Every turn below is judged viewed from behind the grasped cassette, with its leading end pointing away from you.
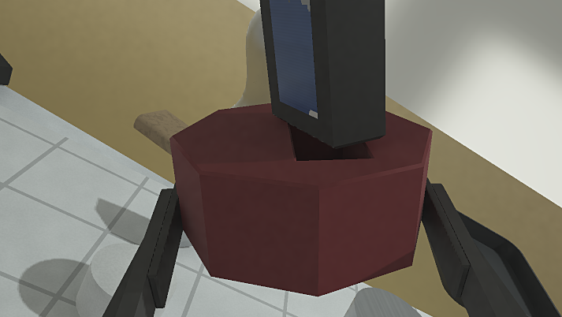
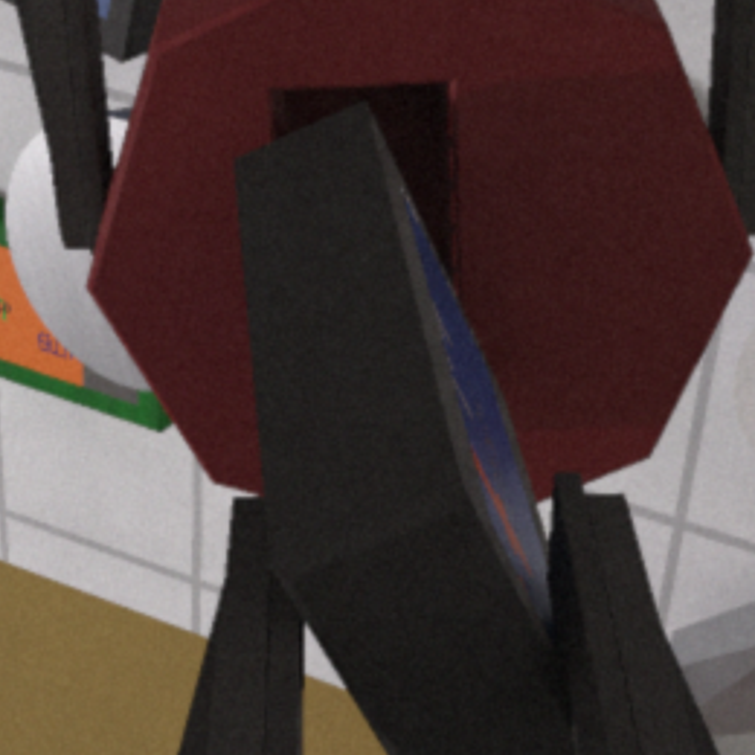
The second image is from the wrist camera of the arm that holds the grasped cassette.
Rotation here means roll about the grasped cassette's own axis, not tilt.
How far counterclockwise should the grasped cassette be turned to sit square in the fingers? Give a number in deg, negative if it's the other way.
-24
